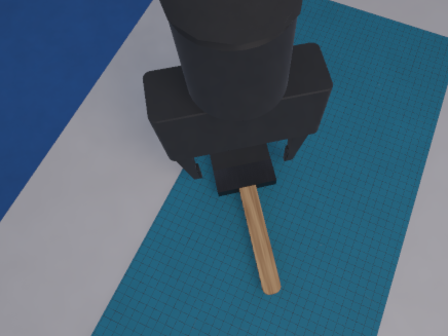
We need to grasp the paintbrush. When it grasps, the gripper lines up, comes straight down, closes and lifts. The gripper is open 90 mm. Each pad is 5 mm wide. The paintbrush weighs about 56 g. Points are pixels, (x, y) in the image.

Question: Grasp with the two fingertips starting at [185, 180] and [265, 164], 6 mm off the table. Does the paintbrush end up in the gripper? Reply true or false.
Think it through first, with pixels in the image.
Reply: Way in: a finger hits the paintbrush at [266, 160].
Answer: false
